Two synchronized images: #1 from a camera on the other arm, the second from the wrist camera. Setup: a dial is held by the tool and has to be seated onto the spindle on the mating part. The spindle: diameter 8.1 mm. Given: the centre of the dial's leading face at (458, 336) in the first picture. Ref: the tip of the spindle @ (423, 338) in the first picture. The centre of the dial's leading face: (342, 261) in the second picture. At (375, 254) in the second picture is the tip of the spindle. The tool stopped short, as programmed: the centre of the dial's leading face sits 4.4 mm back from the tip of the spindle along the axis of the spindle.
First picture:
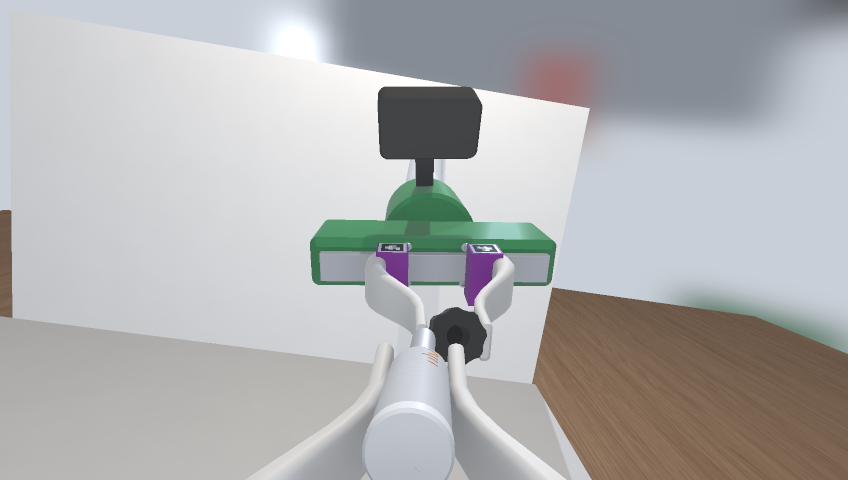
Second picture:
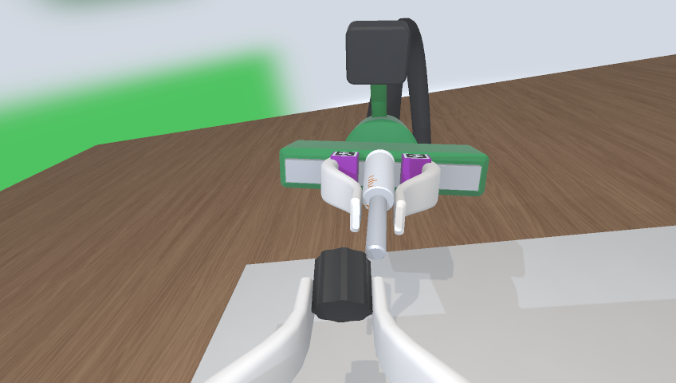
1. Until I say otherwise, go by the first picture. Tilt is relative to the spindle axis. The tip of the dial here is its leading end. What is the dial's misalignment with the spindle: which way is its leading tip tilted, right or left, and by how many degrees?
Right, 6.0 degrees
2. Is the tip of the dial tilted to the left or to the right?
The tip is tilted to the right.
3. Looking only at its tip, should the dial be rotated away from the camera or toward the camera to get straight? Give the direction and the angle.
Away from the camera, 13.6°
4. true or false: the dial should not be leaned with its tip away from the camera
false
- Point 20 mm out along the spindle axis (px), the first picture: (425, 324)
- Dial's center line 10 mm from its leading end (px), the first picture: (454, 335)
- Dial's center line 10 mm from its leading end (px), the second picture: (342, 286)
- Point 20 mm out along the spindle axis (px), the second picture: (373, 298)
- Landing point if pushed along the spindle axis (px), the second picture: (344, 252)
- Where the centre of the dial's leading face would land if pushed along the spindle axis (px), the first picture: (458, 339)
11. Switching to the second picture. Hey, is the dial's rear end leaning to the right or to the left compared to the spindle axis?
Right
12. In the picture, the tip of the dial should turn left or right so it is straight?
right
